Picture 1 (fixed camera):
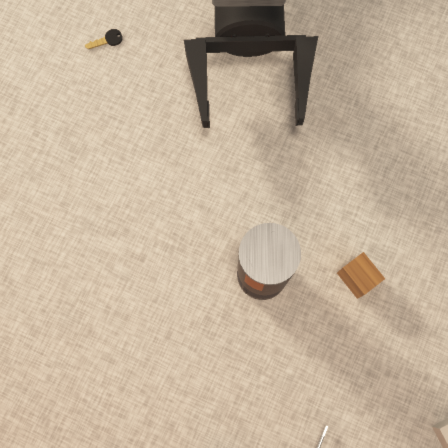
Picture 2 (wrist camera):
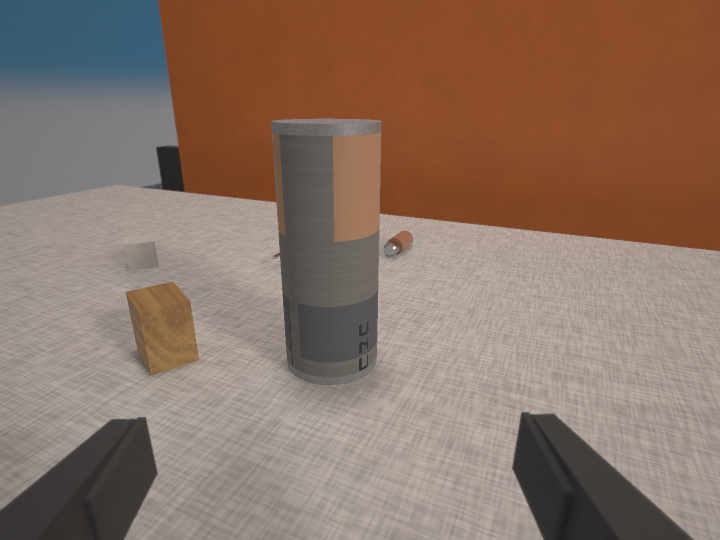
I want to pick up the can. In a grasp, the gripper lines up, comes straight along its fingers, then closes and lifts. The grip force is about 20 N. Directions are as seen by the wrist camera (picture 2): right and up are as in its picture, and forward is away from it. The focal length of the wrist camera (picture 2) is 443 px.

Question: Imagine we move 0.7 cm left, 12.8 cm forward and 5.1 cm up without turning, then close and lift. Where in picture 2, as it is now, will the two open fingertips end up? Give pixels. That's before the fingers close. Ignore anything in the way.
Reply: (254, 252) and (418, 251)

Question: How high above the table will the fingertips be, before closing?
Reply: 6.8 cm

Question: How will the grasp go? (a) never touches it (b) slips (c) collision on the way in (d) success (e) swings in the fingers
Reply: d
